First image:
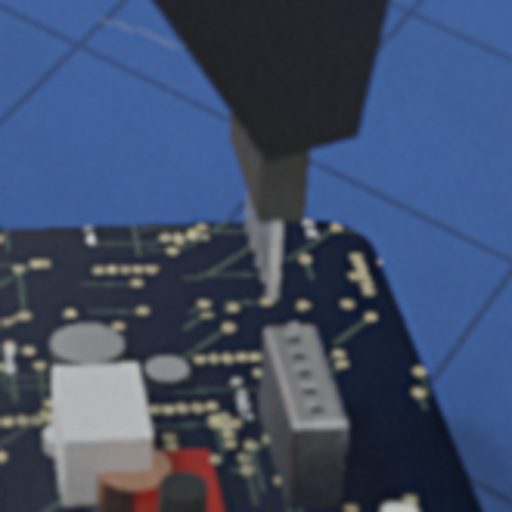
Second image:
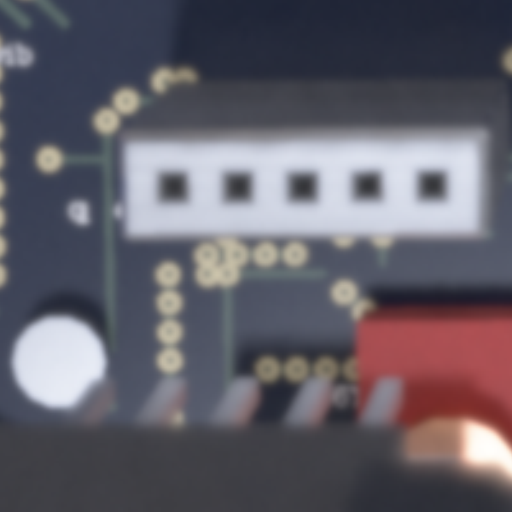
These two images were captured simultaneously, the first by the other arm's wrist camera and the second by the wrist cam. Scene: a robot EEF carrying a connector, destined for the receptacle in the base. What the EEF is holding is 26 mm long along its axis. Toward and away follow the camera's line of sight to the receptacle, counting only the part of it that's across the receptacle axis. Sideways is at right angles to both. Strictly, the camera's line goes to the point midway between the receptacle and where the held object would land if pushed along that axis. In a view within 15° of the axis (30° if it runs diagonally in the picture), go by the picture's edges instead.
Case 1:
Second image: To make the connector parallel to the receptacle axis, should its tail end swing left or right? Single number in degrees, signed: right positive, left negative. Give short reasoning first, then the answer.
Tip at [247, 389]
10 mm back along its center line: [174, 511]
If it were straight, that would be at [180, 509]
The difference has a component of 4.0 px left
At about 32.05 px/mm, that's 4.0 / 32.05 = 0.1 mm
Its tail end leans asin(0.1 / 10) = 1° that way, so its tip points right
=> 1
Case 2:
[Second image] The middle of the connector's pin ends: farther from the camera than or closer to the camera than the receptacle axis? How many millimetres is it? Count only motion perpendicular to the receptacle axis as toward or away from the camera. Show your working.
The second image: tip at [247, 389], receptacle at [302, 187]
The first image: tip at [260, 263], receptacle at [305, 372]
Let g be the gap along the axis, d the offset away from the second image's camera, and s the offset to the right in the second image
s ≈ 2.1 mm
In the second image it looks 6.8 mm out along the axis: 0.33 g + 0.94 d - 0.03 s = 6.8
In the first image it looks 8.0 mm out along the axis: 0.84 g + 0.17 d - 0.52 s = 8.0
Solving: g = 10.1 mm, d = 3.8 mm
=> 3.8 mm farther
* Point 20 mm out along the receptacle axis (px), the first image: [324, 148]
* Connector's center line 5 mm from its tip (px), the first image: [264, 206]
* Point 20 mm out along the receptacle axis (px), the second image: [182, 375]
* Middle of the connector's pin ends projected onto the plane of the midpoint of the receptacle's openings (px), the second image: [301, 292]
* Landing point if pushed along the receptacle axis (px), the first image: [253, 373]
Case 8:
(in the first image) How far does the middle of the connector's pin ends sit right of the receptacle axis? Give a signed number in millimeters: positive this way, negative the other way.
-4.1
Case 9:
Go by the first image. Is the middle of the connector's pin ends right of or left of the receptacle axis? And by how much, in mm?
4.1 mm left
